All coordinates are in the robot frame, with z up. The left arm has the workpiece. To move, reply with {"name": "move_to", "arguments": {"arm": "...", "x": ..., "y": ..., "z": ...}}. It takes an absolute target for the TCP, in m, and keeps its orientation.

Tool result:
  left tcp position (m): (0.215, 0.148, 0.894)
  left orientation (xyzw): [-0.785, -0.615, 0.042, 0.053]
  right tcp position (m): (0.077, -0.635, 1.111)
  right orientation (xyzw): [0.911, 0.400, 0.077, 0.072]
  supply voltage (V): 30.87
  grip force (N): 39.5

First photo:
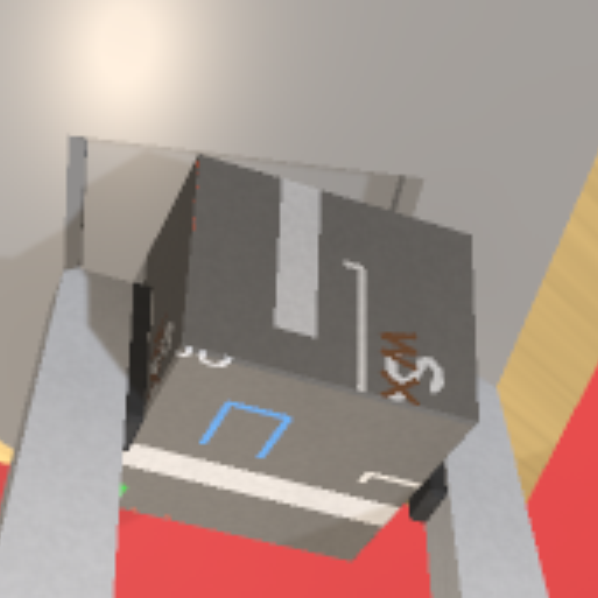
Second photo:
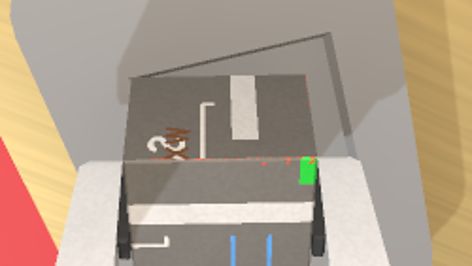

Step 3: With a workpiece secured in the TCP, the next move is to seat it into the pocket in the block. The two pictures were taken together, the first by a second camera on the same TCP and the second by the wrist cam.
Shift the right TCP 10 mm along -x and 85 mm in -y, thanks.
{"name": "move_to", "arguments": {"arm": "right", "x": 0.067, "y": -0.720, "z": 1.111}}
